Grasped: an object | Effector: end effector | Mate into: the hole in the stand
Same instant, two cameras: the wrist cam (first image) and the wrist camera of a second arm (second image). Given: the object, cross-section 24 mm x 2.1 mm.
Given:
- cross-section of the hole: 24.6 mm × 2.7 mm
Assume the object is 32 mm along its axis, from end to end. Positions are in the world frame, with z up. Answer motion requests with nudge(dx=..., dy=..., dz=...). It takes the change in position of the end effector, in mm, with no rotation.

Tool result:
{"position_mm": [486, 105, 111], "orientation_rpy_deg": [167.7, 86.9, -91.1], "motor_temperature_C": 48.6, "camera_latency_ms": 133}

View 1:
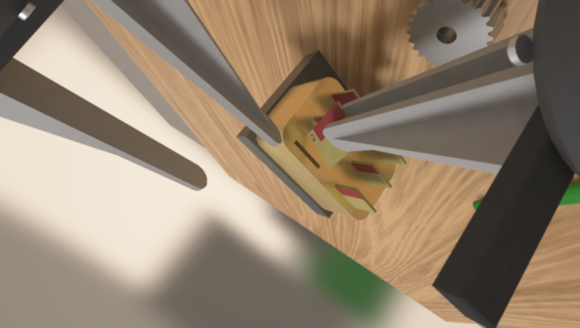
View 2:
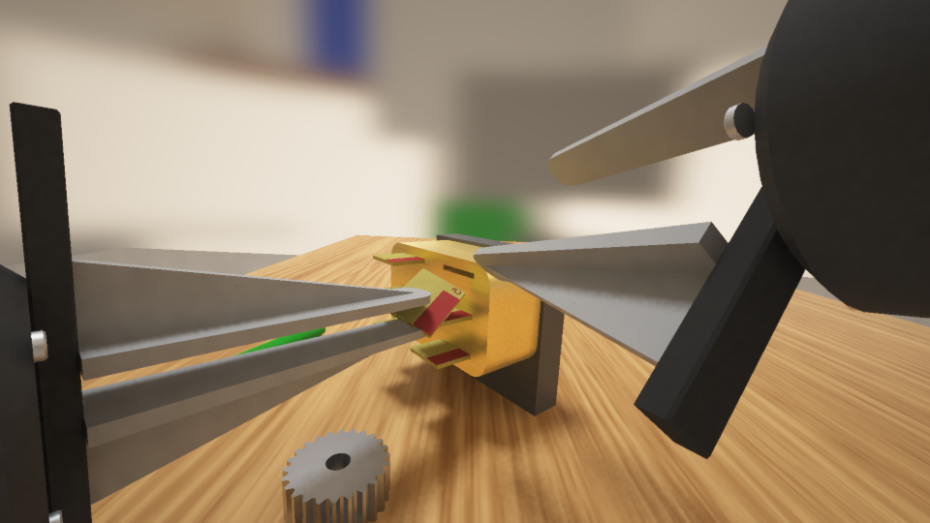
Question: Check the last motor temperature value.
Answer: 48.6 C
